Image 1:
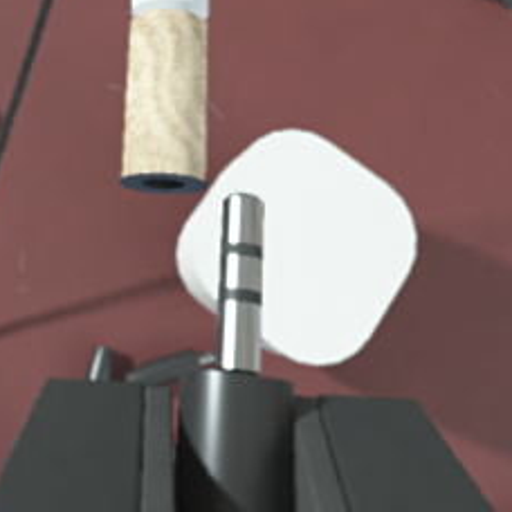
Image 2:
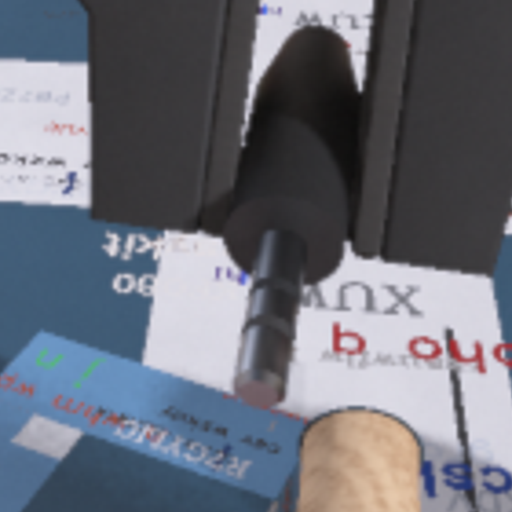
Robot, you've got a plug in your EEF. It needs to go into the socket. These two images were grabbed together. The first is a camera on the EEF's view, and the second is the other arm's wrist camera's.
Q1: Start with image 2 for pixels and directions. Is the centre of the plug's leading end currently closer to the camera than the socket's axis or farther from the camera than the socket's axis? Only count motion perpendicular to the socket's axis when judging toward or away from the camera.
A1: Closer
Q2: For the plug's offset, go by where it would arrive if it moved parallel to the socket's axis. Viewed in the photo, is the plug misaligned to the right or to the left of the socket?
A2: Left
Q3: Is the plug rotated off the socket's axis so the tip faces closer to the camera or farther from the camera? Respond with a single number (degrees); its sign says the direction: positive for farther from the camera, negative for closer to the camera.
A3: 1.6
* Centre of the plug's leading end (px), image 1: [243, 196]
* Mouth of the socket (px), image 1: [163, 183]
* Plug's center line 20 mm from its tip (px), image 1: [233, 467]
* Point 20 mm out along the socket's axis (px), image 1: [154, 442]
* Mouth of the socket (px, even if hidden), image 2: [360, 451]
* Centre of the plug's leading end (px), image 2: [258, 394]
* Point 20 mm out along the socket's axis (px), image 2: [366, 240]
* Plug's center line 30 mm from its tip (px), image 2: [306, 106]
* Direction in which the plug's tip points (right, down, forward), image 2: [-0.19, 0.55, -0.81]
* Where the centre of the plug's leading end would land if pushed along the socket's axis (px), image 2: [256, 410]
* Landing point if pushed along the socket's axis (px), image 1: [243, 181]
